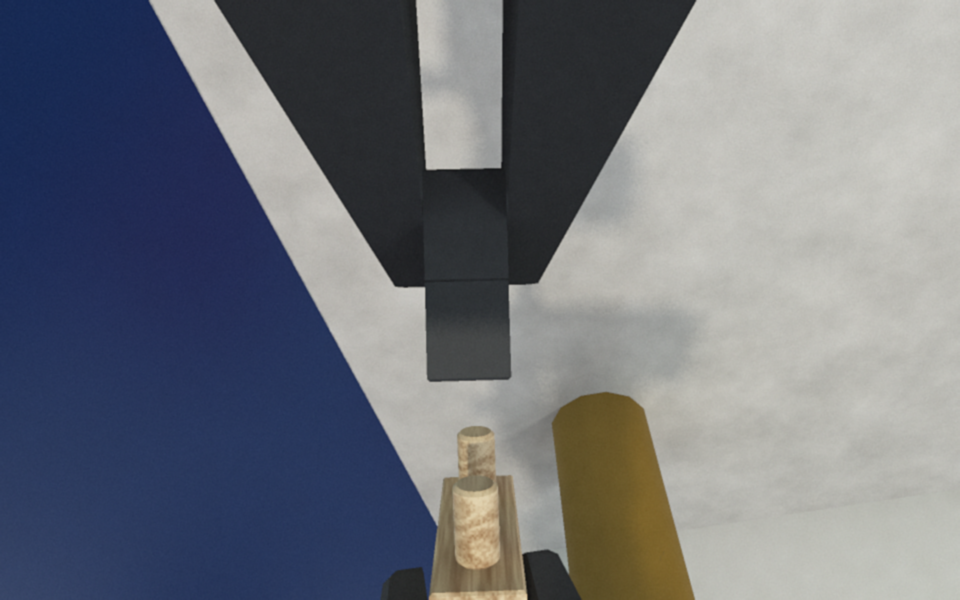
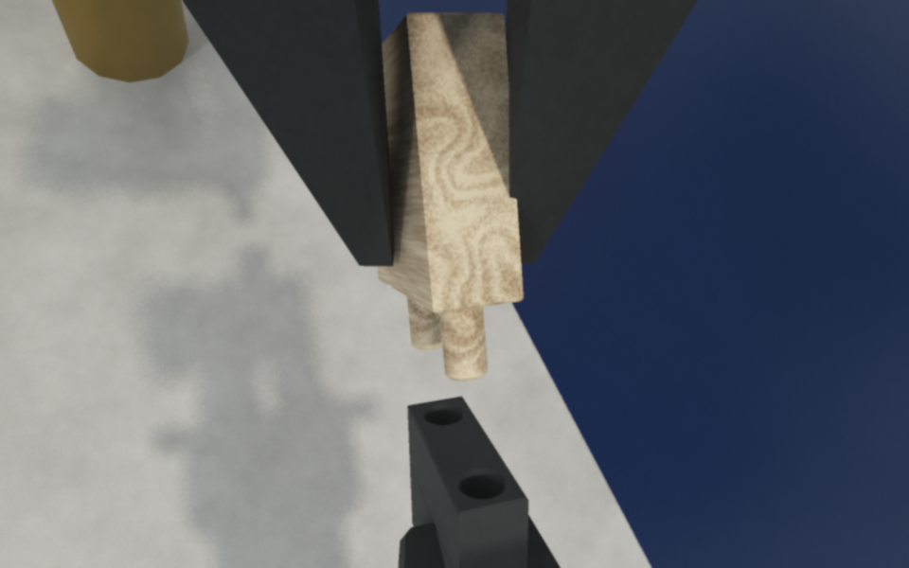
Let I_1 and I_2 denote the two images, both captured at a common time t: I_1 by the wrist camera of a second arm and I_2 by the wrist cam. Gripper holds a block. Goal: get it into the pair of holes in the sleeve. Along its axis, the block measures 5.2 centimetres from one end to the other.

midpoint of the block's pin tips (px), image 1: (475, 454)
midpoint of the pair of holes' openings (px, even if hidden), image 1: (469, 372)
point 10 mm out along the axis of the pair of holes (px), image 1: (470, 436)
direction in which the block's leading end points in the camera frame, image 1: [-0.03, -0.99, -0.16]
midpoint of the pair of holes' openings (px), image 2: (460, 445)
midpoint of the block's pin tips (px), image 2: (446, 359)
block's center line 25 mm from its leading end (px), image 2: (433, 214)
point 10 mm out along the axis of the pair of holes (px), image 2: (460, 394)
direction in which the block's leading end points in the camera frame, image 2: [0.08, 0.99, 0.15]
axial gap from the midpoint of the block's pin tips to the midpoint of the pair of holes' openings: 13.9 mm
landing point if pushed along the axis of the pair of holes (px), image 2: (447, 429)
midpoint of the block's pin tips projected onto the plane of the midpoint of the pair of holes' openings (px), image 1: (473, 369)

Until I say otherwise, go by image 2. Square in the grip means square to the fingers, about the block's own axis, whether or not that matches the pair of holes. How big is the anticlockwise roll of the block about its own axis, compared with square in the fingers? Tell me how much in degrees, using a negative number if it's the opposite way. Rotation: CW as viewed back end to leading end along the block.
17

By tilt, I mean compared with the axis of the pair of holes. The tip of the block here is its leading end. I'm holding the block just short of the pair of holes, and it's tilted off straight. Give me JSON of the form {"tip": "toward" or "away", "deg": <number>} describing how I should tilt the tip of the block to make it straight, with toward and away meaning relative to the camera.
{"tip": "away", "deg": 11}

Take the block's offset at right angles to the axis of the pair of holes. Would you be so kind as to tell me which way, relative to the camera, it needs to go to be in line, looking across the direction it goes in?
Toward the camera

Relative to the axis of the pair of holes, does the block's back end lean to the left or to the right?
left

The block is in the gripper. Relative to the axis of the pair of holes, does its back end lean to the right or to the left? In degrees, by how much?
4° left

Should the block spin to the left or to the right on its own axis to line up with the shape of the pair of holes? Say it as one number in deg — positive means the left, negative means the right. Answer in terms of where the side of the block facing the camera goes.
1
